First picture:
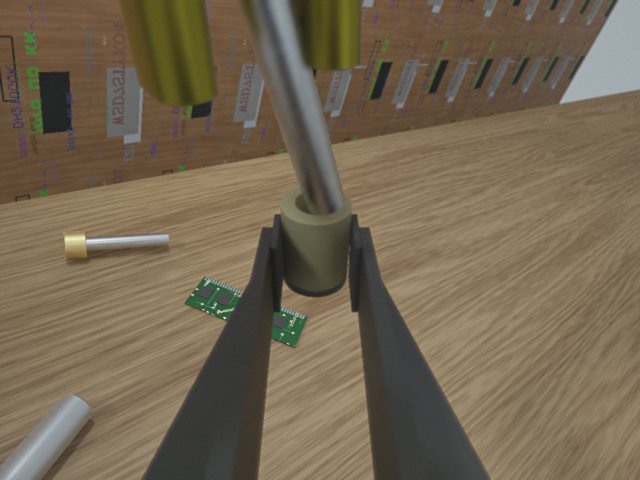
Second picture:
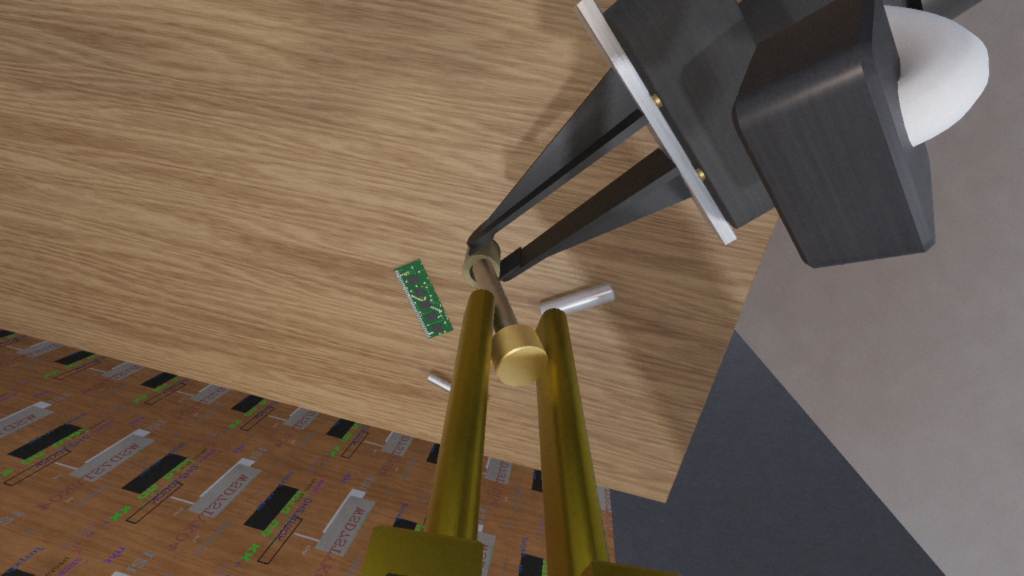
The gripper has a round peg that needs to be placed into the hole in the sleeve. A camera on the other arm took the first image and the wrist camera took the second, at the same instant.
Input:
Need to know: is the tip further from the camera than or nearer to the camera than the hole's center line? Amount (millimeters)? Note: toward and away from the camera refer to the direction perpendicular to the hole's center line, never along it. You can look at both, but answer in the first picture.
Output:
3.3 mm nearer

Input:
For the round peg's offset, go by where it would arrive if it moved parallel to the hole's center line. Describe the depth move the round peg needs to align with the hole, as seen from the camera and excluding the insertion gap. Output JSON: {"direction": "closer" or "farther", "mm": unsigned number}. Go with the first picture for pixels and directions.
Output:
{"direction": "farther", "mm": 3.3}

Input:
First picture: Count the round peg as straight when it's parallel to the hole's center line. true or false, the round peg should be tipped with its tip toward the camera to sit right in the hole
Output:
true

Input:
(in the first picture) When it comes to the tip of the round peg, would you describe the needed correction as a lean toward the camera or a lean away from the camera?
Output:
Toward

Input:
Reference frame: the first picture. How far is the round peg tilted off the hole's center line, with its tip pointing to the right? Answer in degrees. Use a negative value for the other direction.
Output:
14.0

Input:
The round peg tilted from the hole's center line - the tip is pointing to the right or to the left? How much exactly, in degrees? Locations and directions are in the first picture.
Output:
14.0° right

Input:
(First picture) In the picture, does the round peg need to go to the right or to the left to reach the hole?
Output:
It needs to go to the left.

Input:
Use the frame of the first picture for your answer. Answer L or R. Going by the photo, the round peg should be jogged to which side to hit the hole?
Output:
L
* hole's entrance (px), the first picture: (316, 202)
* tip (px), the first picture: (325, 201)
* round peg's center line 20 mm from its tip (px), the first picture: (305, 135)
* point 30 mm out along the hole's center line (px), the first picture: (318, 88)
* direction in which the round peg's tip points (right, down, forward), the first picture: [0.22, 0.67, 0.71]
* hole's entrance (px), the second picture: (480, 272)
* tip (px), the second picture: (482, 267)
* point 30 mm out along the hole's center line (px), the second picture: (476, 303)
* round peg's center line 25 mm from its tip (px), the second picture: (494, 297)
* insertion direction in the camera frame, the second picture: [0.00, -0.47, 0.88]
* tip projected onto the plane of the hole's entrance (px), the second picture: (482, 265)
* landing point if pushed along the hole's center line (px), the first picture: (325, 210)

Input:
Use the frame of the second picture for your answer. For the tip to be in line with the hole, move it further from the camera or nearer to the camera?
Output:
further
